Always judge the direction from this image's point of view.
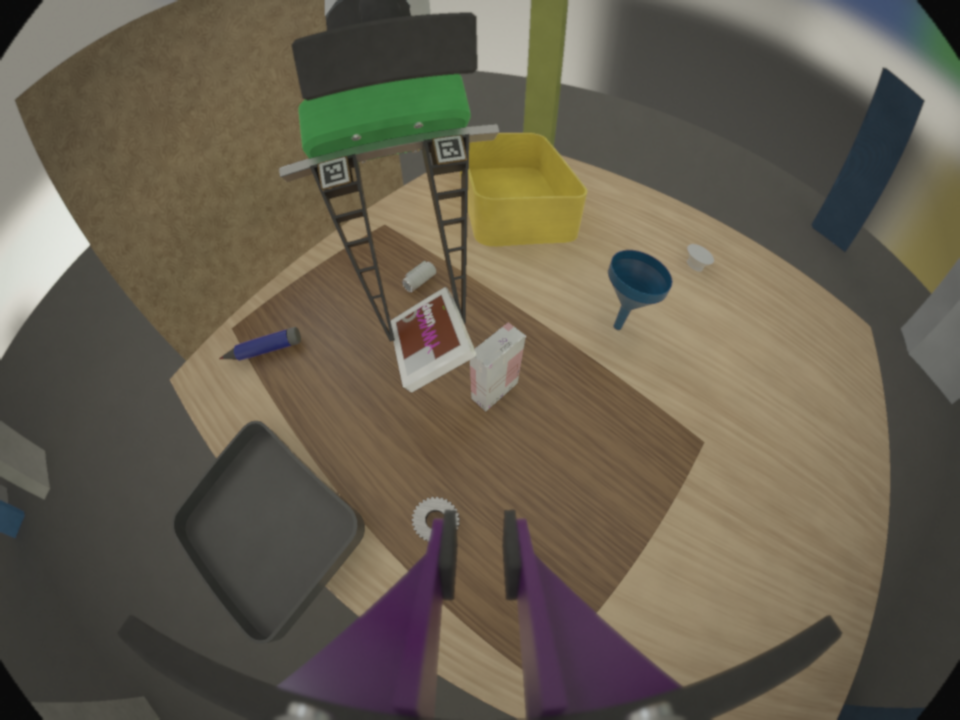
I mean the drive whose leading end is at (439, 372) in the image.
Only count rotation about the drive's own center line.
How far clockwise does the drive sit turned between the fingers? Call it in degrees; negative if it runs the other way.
-22.8

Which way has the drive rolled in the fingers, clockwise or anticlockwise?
anticlockwise
